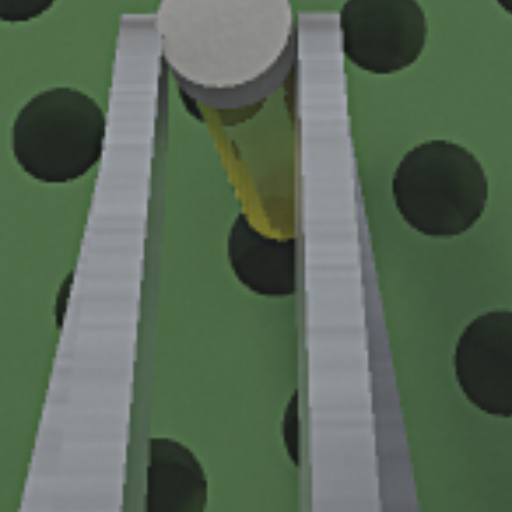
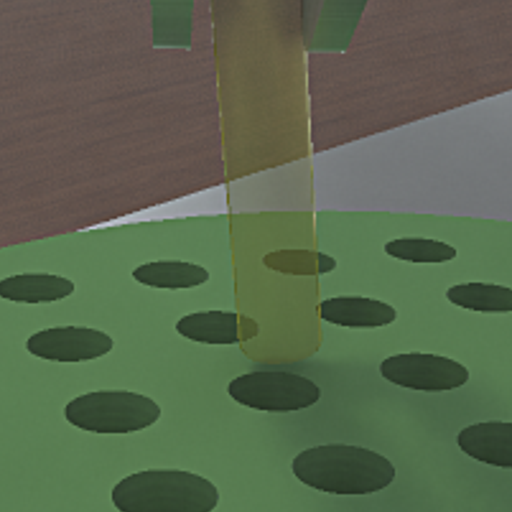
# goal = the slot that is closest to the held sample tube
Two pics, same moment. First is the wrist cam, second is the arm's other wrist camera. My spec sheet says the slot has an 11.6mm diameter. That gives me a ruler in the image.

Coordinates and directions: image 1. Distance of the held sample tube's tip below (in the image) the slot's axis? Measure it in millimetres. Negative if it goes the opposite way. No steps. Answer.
-5
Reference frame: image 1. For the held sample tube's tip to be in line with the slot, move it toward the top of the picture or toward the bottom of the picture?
down
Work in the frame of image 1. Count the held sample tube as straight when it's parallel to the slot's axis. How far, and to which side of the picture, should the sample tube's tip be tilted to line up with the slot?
7° to the left
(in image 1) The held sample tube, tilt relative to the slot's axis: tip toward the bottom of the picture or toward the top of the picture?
down
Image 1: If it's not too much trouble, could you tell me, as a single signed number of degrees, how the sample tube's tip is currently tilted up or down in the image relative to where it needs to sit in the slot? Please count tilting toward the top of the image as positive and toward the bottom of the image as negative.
-3°
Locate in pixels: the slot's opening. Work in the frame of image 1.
[276, 246]
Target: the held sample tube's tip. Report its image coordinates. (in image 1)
[285, 196]
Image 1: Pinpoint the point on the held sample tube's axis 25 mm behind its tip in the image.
[261, 129]
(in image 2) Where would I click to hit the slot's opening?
[274, 390]
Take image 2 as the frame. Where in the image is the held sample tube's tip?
[281, 349]
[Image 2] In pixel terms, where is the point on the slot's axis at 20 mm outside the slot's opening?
[283, 236]
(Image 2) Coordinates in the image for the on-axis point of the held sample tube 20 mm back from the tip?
[270, 193]
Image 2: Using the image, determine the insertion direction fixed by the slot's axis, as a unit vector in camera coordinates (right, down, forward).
[-0.03, 0.86, 0.51]
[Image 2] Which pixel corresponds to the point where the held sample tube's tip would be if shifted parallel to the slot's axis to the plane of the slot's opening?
[279, 374]
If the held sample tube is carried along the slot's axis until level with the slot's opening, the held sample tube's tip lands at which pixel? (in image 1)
[284, 203]
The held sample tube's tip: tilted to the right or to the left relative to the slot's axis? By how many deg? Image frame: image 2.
7° right
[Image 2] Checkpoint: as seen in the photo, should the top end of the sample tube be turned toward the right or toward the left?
right
